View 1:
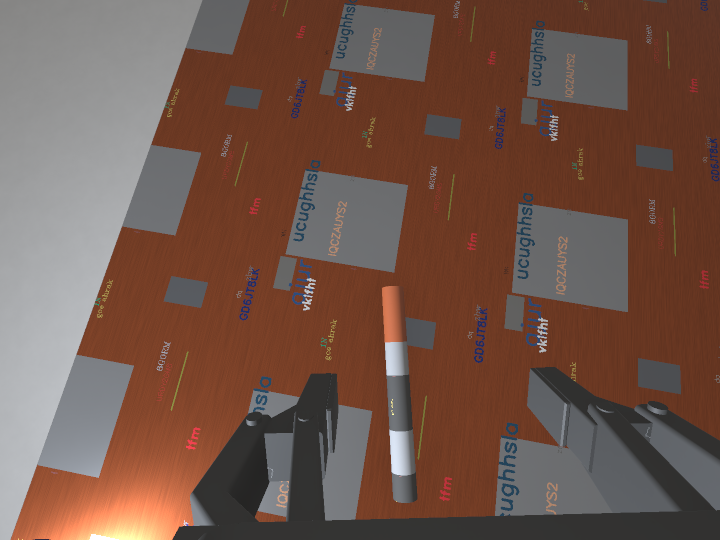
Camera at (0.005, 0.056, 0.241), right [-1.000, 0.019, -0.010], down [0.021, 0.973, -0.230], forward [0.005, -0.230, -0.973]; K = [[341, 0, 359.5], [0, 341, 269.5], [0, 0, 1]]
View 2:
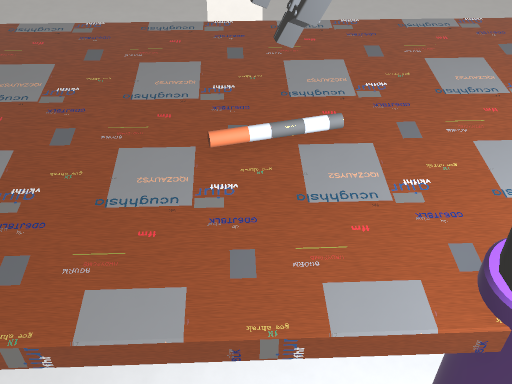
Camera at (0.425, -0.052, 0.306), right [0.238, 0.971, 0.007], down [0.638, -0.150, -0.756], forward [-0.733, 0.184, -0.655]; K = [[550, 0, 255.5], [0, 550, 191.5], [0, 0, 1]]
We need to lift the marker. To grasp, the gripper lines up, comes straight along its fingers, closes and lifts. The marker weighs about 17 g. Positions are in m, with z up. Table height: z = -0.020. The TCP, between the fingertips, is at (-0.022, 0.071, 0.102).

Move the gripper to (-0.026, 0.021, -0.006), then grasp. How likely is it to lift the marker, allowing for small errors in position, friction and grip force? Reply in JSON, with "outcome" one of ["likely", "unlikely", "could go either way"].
{"outcome": "could go either way"}

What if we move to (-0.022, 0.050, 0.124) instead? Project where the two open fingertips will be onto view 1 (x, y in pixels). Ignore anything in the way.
(332, 333) and (549, 327)

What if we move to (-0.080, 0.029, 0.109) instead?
(485, 278) and (672, 273)
